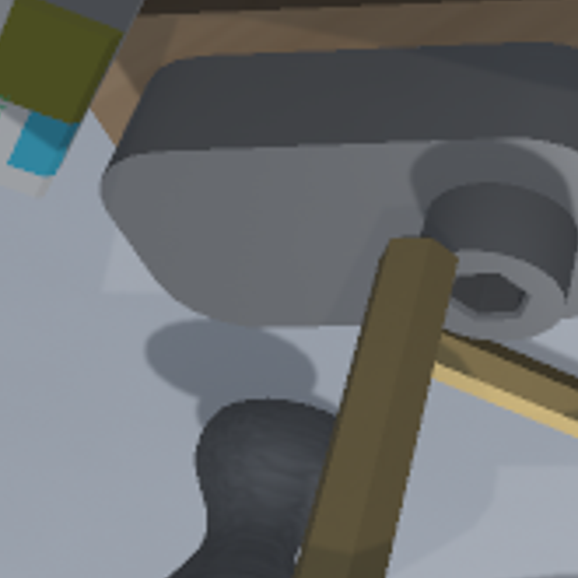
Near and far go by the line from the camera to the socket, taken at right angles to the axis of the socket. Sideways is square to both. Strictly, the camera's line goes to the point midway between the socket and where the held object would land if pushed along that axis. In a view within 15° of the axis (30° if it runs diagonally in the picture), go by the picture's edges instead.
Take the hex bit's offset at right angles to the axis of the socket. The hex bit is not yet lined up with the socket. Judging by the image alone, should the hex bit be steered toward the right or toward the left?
Toward the right

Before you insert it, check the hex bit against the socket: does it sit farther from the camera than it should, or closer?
Closer

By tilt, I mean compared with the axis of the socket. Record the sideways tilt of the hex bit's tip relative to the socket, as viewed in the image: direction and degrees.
Left, 2°

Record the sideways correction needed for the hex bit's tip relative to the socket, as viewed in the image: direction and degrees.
Right, 2°

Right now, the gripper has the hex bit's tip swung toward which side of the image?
Left
